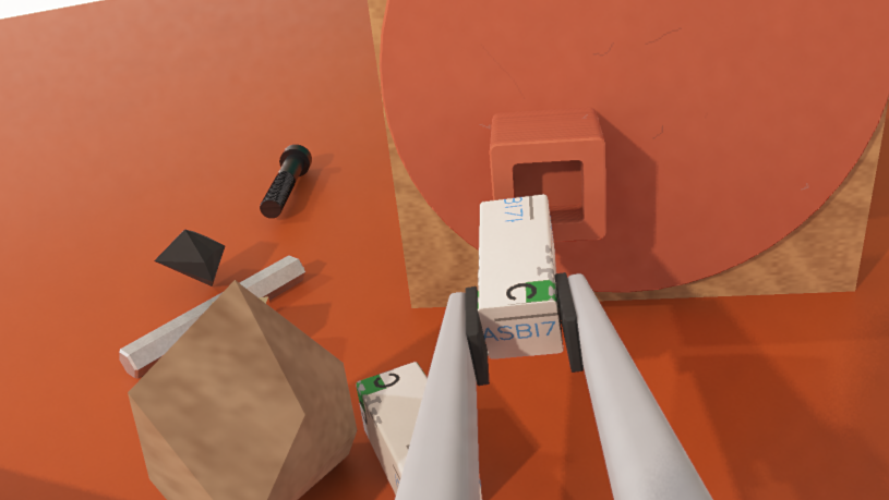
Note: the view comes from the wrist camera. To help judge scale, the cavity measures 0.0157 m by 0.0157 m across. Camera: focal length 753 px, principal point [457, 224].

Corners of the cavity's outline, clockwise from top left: [511, 163], [583, 159], [584, 223], [515, 226]

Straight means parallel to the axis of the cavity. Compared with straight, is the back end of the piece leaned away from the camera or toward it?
Away from the camera

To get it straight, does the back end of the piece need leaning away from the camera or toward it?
Toward the camera

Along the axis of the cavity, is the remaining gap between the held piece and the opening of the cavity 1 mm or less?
No

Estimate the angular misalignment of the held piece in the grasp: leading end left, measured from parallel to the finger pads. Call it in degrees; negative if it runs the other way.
-4
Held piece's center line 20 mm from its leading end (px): [519, 287]
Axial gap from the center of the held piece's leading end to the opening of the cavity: 5.1 mm
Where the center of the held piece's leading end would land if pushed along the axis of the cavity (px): [517, 213]
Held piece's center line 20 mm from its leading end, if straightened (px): [517, 270]
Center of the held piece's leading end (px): [517, 223]
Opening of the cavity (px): [548, 193]
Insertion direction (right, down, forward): [0.07, -0.46, 0.88]
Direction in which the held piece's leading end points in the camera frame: [0.04, -0.64, 0.77]

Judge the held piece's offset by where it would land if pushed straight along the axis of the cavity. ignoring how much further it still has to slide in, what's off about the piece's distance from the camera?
it's too far

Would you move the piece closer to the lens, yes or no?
Yes

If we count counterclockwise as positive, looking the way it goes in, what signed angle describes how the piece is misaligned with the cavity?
5°

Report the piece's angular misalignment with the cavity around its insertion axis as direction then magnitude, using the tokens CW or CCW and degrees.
CCW 5
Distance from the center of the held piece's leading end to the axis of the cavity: 8.5 mm
